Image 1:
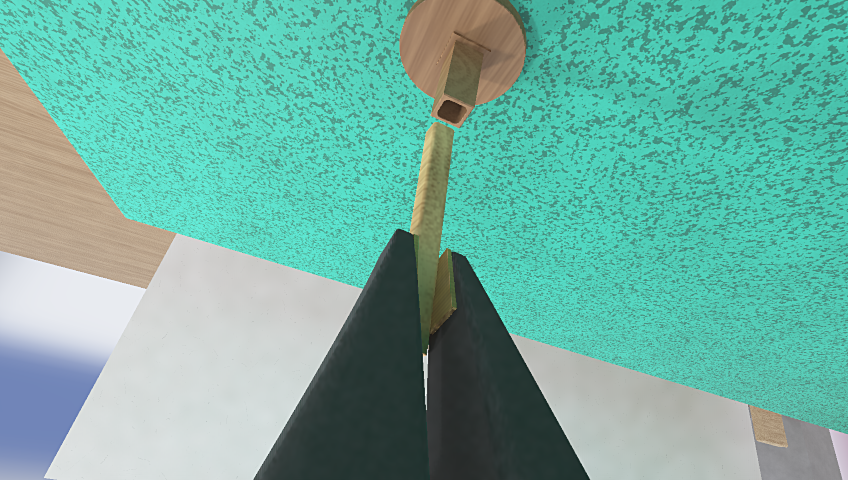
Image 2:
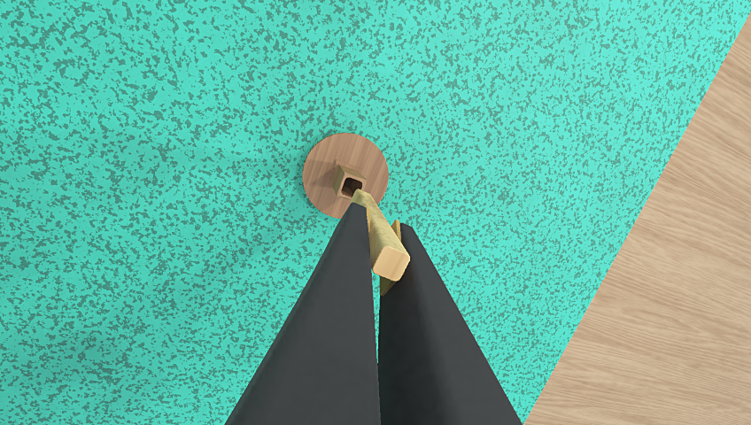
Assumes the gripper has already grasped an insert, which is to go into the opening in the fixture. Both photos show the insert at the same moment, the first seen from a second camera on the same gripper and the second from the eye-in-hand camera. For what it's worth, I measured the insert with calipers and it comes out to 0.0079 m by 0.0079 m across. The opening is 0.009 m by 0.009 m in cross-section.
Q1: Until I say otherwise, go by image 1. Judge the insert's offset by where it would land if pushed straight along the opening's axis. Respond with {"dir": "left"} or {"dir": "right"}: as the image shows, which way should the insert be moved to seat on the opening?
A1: {"dir": "right"}
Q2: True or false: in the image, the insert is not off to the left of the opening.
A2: False
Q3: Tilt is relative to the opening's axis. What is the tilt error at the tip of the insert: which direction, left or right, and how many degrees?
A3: Left, 3°
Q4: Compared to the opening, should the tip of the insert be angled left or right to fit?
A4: Right.
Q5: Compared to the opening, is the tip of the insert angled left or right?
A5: Left.
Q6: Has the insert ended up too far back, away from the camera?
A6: No
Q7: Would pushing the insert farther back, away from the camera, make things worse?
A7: No
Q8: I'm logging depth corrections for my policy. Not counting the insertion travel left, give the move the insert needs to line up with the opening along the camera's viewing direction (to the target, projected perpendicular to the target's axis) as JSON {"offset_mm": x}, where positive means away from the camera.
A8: {"offset_mm": 2.5}
